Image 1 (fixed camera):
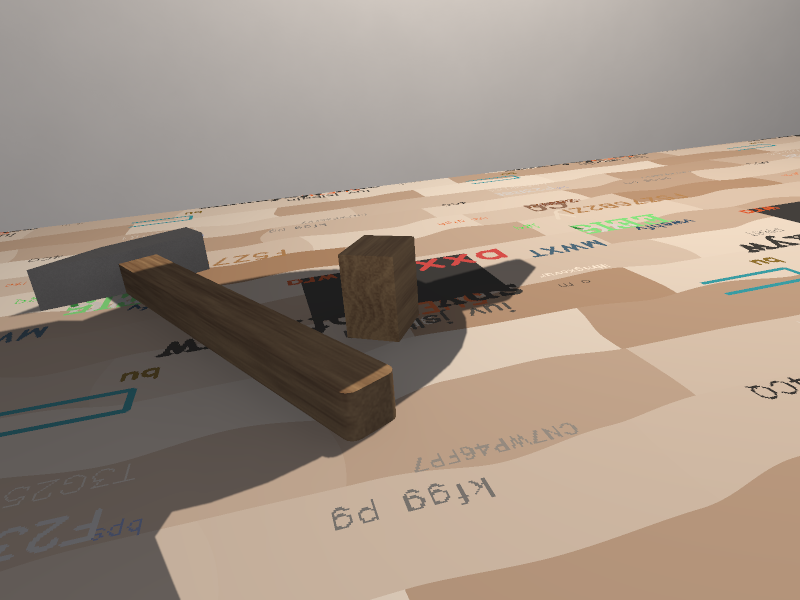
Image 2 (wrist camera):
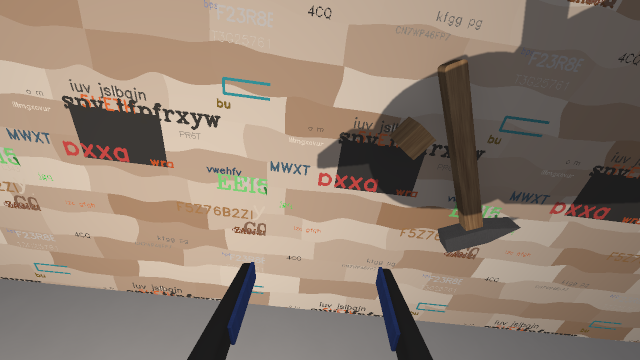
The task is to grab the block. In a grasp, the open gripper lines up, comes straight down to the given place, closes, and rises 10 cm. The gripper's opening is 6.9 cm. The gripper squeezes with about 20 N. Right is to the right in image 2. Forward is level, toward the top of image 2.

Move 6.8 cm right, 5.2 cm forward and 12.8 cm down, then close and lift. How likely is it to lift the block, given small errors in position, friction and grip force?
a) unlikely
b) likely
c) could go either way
c

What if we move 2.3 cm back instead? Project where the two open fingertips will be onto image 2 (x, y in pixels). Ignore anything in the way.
(260, 297) and (372, 302)

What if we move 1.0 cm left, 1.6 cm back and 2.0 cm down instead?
(250, 263) and (353, 268)

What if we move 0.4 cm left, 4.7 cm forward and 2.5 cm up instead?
(214, 232) and (391, 239)

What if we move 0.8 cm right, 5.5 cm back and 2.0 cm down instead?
(282, 303) and (375, 307)

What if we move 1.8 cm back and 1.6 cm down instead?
(265, 270) and (369, 274)

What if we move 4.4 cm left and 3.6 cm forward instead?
(159, 216) and (295, 221)

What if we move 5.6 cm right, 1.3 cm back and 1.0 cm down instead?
(350, 273) and (461, 277)
